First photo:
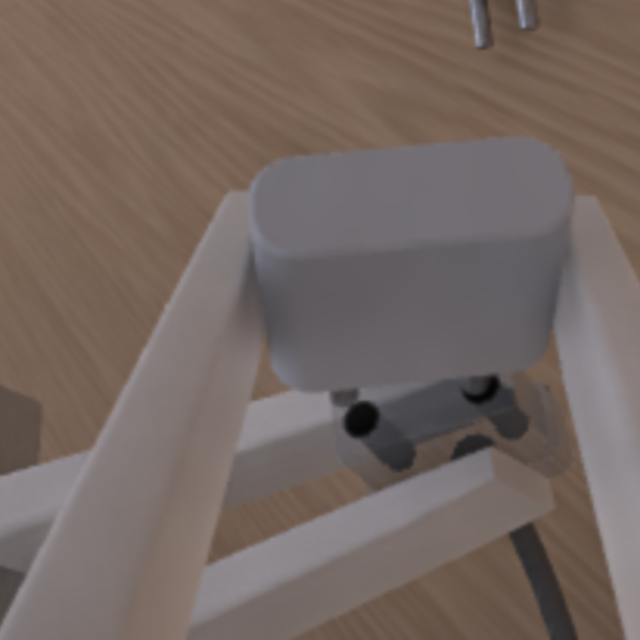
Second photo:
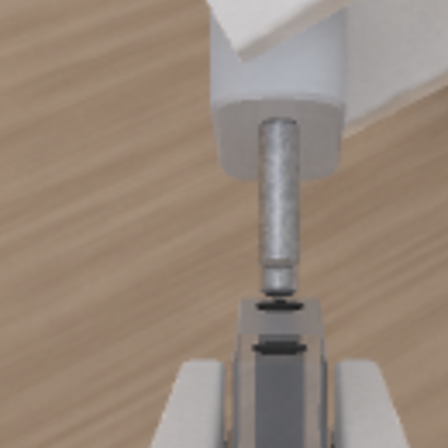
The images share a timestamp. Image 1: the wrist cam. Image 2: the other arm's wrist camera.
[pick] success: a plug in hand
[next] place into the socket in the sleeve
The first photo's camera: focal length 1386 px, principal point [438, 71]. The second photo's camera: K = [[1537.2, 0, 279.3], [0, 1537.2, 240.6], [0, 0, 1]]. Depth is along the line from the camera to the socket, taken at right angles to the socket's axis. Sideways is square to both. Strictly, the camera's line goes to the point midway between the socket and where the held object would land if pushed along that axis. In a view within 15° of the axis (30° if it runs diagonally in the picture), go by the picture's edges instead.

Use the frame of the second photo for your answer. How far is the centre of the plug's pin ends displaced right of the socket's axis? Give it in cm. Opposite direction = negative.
-0.01
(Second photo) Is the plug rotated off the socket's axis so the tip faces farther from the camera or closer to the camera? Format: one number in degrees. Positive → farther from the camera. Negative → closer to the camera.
-22
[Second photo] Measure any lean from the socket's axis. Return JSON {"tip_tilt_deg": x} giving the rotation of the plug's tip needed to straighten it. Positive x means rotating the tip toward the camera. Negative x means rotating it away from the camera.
{"tip_tilt_deg": -22}
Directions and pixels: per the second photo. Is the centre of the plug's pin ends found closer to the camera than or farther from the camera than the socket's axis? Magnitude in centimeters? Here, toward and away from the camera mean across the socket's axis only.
Farther, 0.03 cm
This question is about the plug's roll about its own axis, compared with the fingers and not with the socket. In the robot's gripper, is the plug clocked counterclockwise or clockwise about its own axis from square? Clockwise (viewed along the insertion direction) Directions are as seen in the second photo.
Counterclockwise
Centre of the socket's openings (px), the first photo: [420, 402]
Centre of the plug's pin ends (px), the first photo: [409, 388]
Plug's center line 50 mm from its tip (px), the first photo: [412, 195]
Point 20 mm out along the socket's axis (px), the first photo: [367, 348]
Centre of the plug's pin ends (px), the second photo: [278, 281]
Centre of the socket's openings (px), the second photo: [279, 326]
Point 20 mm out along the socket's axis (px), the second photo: [279, 147]
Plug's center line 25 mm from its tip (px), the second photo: [278, 65]
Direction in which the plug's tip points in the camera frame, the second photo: [0.00, 0.98, -0.19]
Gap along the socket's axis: 0.50 cm
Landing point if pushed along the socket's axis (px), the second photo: [278, 325]
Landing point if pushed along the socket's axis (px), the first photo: [422, 401]
